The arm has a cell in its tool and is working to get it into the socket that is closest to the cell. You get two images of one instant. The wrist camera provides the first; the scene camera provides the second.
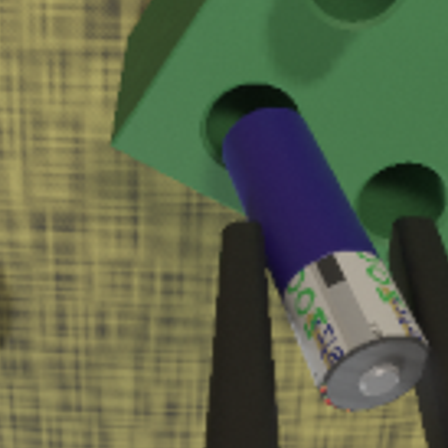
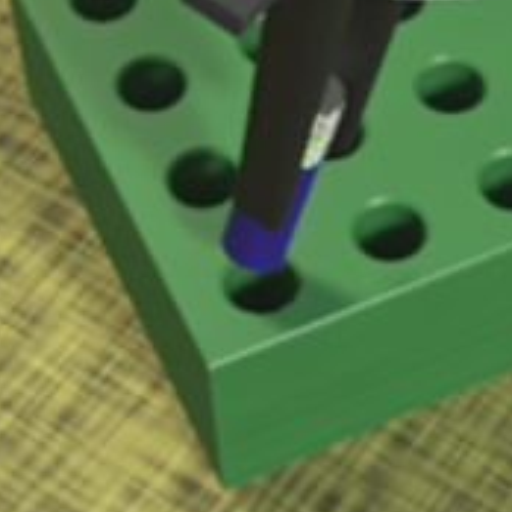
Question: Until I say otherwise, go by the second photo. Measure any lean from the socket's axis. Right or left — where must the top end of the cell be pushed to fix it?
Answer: It must be pushed to the left.
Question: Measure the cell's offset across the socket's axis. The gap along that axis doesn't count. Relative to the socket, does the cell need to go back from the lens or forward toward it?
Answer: Forward toward the lens, 2.3 mm.
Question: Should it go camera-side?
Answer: Yes.
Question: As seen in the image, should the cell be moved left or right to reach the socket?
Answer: Right
